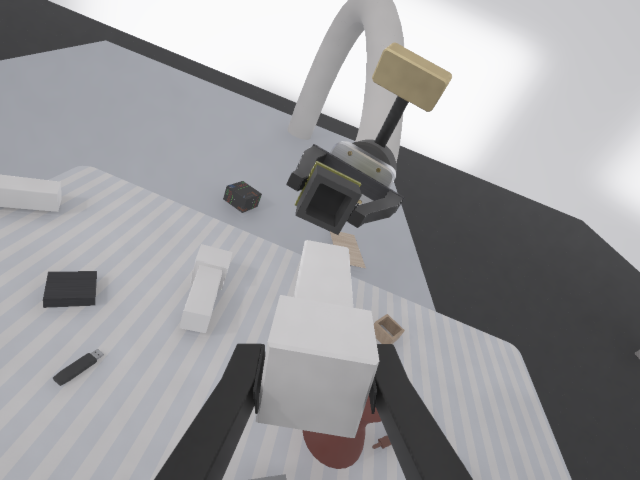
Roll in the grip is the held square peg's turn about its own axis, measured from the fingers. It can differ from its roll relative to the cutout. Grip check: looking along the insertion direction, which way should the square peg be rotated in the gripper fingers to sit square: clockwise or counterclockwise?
Counterclockwise
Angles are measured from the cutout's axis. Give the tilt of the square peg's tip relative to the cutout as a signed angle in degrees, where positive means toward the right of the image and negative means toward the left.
+2°
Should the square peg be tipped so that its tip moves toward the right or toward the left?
Its tip should move toward the left.
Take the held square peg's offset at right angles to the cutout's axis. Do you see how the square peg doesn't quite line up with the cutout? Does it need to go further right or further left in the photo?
It needs to go further right.
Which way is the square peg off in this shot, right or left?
It's off to the left.
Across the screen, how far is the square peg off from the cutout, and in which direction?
4.9 mm to the left
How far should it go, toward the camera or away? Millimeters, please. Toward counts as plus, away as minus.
+10.4 mm
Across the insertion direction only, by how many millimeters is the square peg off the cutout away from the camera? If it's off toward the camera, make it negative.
+10.4 mm
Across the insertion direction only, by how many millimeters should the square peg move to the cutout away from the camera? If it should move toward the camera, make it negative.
-10.4 mm
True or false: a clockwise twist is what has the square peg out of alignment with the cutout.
False
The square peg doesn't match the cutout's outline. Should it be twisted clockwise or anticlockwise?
clockwise
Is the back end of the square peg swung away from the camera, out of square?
No
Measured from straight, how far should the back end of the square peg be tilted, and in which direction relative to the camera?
3°, away from the camera
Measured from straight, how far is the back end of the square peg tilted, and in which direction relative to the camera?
3°, toward the camera
